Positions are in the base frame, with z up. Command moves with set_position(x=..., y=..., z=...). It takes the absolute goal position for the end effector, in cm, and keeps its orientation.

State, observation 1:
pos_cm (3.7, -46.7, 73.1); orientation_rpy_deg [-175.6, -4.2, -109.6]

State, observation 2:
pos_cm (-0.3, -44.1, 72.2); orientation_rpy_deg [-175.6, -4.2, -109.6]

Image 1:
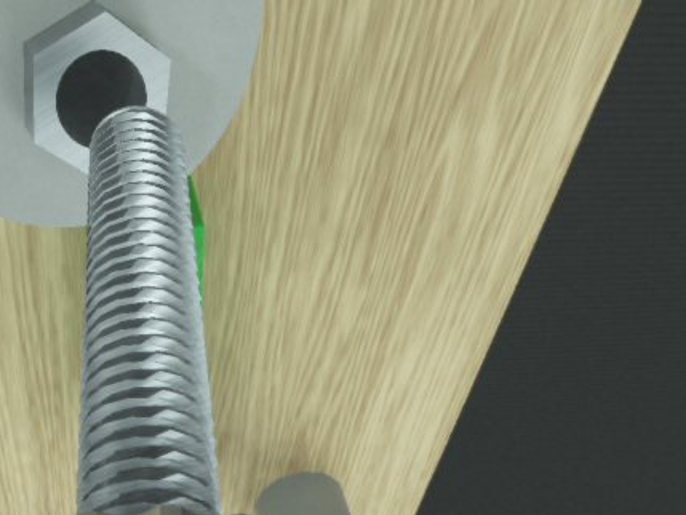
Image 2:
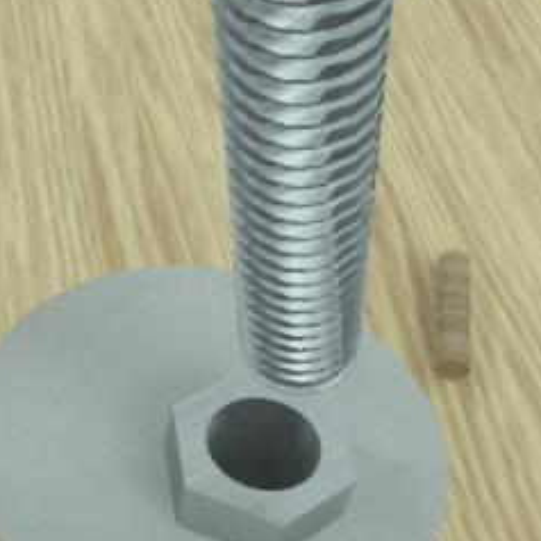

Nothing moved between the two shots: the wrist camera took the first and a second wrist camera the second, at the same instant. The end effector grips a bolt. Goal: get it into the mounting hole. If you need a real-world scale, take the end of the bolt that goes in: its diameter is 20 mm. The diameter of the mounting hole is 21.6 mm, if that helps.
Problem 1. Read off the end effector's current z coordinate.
72.2
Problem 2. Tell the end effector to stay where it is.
set_position(x=-0.3, y=-44.1, z=72.2)
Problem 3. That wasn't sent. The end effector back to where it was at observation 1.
set_position(x=3.7, y=-46.7, z=73.1)
